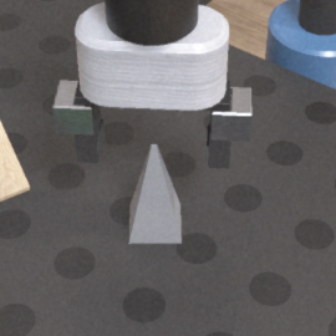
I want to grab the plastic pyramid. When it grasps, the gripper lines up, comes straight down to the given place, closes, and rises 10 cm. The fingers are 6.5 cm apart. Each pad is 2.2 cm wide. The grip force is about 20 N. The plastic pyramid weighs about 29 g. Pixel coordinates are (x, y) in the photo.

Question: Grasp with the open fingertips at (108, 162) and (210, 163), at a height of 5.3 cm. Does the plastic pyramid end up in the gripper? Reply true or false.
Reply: true
